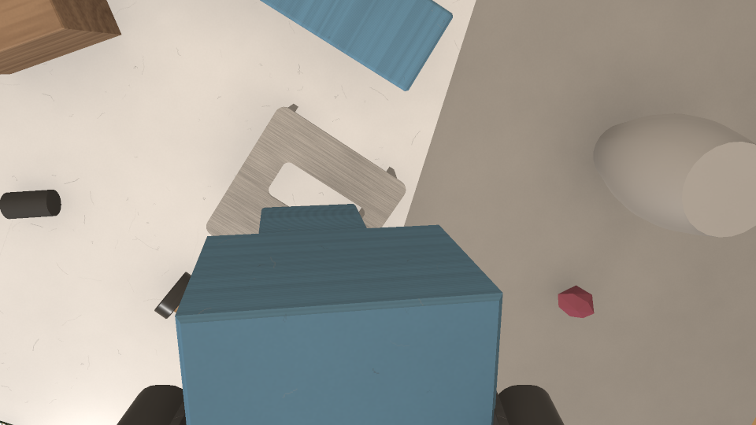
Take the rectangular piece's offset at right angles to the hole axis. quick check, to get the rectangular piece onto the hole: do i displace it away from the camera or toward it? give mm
toward the camera, 6 mm
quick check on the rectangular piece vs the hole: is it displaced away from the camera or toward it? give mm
away from the camera, 6 mm
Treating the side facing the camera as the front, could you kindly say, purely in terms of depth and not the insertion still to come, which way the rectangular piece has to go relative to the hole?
Toward the front
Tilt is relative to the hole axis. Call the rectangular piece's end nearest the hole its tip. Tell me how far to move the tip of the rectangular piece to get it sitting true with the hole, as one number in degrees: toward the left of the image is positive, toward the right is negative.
-7°
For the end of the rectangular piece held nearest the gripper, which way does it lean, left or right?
right
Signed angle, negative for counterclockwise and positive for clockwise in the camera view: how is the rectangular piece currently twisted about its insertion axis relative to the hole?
-34°
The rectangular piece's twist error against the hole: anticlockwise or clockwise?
The twist error is anticlockwise.
